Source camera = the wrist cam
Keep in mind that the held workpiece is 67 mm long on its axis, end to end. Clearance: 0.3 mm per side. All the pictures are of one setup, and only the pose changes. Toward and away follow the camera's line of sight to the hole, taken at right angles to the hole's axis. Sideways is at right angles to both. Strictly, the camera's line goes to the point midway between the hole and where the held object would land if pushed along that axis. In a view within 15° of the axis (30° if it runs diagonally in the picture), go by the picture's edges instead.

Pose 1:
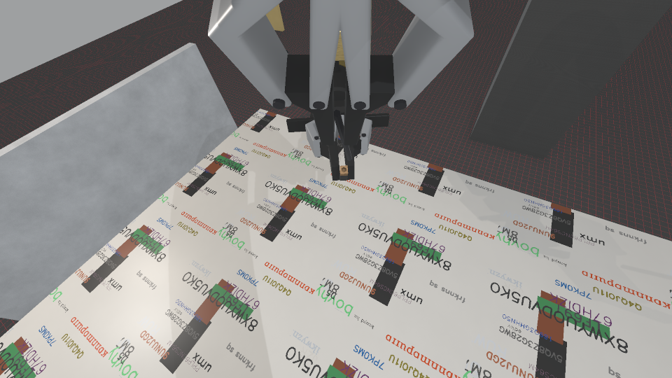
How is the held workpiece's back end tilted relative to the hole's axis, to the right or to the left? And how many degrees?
8° left
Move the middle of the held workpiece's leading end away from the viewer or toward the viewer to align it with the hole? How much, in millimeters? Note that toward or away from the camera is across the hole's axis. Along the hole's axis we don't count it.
0.6 mm toward
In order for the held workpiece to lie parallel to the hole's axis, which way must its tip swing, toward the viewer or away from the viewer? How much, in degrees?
1° toward
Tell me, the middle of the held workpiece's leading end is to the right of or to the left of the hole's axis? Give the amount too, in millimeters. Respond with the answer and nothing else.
3.4 mm right
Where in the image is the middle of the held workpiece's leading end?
[349, 158]
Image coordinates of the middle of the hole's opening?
[343, 169]
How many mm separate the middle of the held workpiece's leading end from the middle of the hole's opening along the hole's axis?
Can't tell exactly from this far: probably 8 to 30 mm. A closer look would help.

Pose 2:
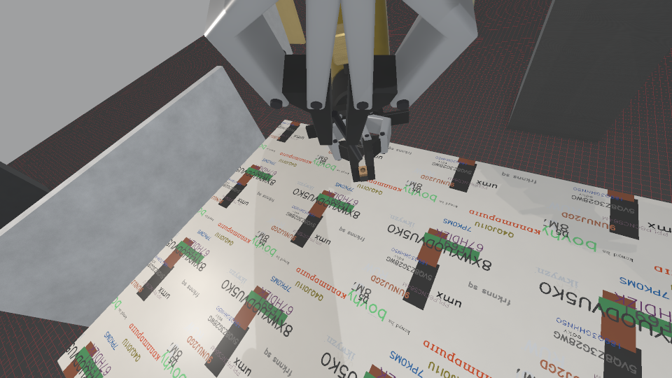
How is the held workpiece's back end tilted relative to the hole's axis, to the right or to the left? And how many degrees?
8° left
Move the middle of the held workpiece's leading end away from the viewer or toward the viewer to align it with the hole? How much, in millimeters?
1.1 mm toward
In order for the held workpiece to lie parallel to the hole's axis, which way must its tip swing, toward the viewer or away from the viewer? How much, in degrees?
0°
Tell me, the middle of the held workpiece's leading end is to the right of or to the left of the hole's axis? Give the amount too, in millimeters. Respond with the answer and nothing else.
0.7 mm left
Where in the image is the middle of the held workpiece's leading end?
[360, 158]
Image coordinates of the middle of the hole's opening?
[362, 170]
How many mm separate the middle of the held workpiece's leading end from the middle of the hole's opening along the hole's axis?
Can't tell exactly from this far: probably 6 to 28 mm. A closer look would help.

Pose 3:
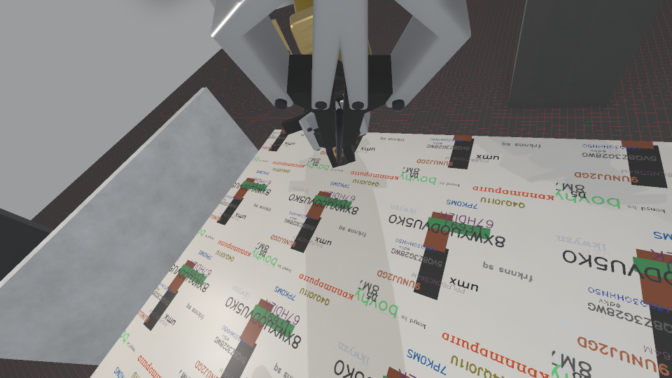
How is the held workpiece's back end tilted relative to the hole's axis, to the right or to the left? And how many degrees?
11° right
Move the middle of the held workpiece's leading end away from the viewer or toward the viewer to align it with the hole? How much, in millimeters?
9.8 mm away
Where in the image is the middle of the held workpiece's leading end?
[339, 161]
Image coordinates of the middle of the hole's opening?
[337, 150]
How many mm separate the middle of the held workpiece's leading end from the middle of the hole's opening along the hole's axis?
3.2 mm

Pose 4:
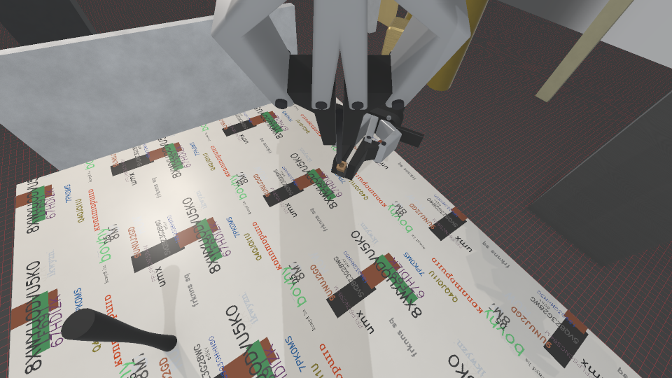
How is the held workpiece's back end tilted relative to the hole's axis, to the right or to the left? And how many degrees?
3° right
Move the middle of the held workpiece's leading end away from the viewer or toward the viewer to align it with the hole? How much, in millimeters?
2.9 mm away
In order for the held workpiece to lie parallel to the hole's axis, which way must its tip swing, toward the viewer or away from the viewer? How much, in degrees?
1° away
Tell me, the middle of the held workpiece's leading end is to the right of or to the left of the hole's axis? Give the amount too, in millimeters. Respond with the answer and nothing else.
1.7 mm left
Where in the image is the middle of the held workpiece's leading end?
[338, 161]
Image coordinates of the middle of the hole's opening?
[341, 165]
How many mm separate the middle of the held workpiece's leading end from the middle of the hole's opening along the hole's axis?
Can't tell exactly from this far: probably 0 to 20 mm. A closer look would help.

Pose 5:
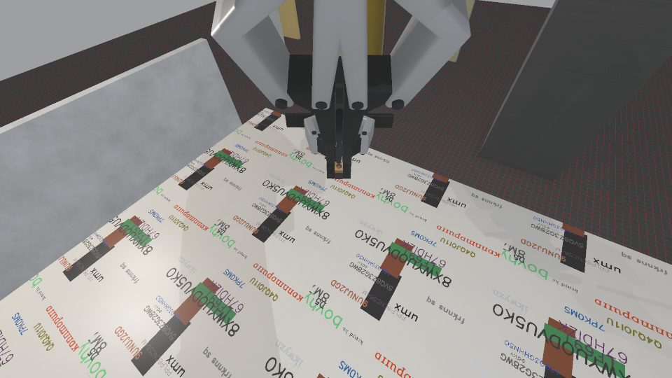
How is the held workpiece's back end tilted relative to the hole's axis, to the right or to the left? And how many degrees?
0°
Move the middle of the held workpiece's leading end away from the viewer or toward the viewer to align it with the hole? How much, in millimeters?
0.0 mm
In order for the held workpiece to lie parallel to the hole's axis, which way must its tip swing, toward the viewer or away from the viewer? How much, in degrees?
0°
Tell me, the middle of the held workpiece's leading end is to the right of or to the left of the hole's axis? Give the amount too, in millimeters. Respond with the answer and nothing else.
0.0 mm
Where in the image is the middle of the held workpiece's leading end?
[338, 161]
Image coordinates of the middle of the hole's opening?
[338, 166]
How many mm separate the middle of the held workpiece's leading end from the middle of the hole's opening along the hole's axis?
9.6 mm

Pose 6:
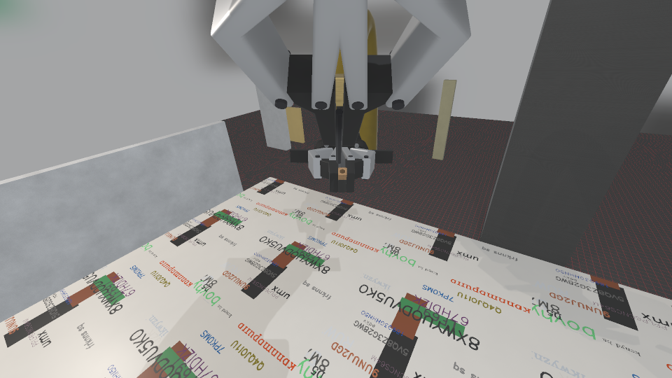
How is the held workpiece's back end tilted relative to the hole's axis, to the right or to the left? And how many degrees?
0°
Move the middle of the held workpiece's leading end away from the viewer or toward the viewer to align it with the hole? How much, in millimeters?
1.2 mm toward
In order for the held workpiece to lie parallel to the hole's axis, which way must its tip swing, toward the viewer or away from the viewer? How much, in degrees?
21° toward
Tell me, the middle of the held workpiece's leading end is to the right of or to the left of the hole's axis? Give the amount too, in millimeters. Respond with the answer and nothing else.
2.9 mm left
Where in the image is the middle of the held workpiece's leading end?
[338, 161]
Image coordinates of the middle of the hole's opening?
[342, 171]
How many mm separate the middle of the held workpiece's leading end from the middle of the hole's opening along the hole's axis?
9.5 mm

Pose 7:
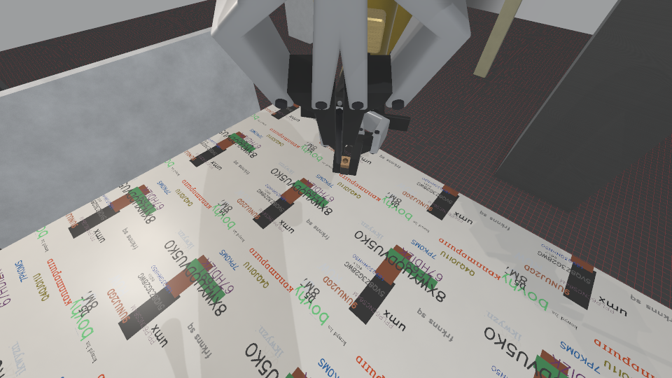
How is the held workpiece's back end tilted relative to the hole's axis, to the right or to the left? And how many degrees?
0°
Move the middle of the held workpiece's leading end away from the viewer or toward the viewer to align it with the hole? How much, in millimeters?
2.8 mm away
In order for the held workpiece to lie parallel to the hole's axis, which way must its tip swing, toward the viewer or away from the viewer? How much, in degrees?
0°
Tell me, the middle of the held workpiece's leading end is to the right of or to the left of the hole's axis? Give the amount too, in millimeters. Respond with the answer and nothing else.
4.8 mm left
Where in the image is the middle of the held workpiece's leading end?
[338, 161]
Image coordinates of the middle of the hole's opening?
[345, 160]
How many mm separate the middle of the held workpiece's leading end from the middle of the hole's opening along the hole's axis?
4.9 mm

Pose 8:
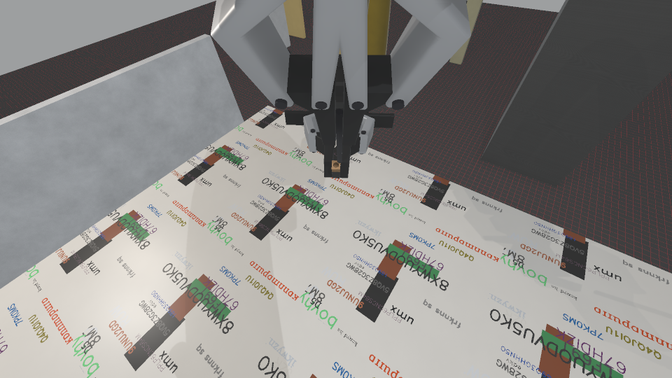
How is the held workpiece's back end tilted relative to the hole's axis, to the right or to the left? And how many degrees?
0°
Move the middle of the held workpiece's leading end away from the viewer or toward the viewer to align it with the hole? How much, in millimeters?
0.5 mm toward
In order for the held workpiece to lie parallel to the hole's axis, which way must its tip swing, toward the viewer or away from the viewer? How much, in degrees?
1° toward
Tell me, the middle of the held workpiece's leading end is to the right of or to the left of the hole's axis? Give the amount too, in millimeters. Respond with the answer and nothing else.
2.6 mm right
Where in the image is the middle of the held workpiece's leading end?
[339, 160]
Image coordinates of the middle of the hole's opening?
[336, 164]
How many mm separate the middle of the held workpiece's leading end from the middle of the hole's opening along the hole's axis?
7.0 mm
